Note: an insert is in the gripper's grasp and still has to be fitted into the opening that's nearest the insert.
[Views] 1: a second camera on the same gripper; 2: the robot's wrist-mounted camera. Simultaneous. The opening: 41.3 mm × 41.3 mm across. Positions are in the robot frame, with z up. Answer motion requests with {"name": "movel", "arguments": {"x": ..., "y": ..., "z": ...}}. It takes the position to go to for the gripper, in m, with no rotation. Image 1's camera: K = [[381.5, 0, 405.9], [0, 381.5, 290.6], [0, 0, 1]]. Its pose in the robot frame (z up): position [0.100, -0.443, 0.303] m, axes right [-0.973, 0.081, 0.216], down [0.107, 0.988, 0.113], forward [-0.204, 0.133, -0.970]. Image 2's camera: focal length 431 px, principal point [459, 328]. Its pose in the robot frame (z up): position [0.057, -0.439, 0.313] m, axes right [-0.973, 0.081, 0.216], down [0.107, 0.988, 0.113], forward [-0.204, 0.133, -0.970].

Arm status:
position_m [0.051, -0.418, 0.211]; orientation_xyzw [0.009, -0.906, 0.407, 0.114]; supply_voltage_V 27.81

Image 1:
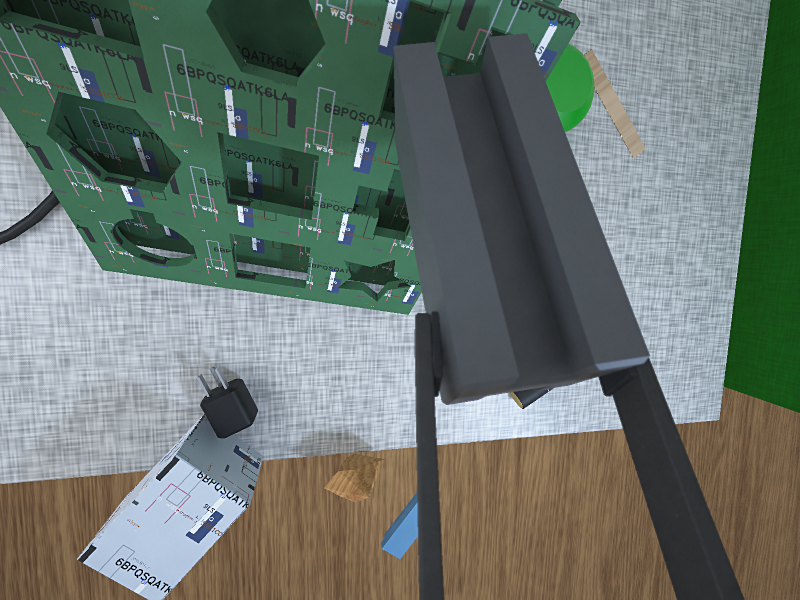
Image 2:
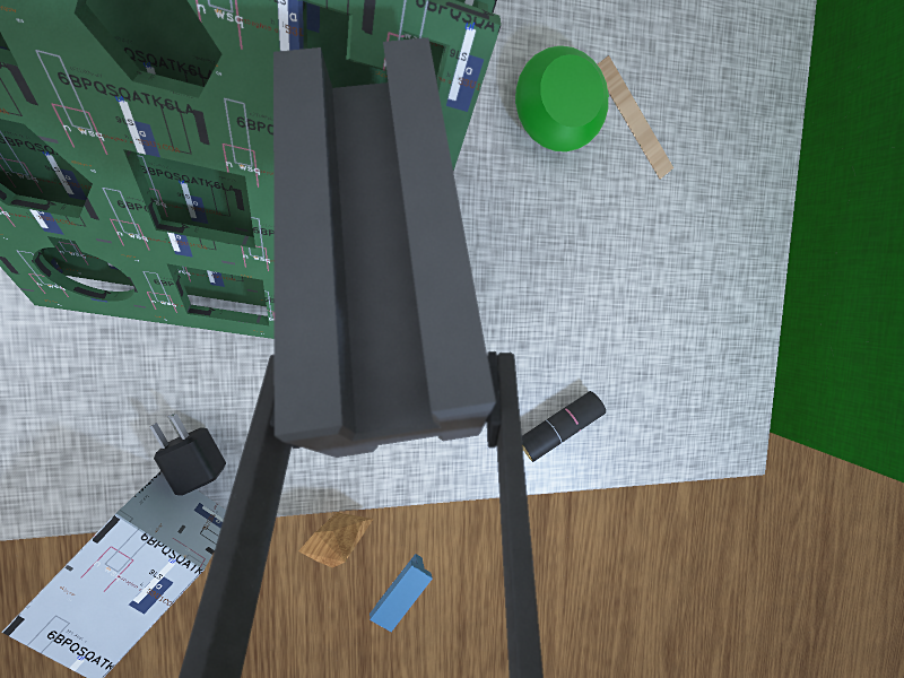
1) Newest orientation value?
[0.009, -0.906, 0.407, 0.114]

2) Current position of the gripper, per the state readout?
[0.051, -0.418, 0.211]
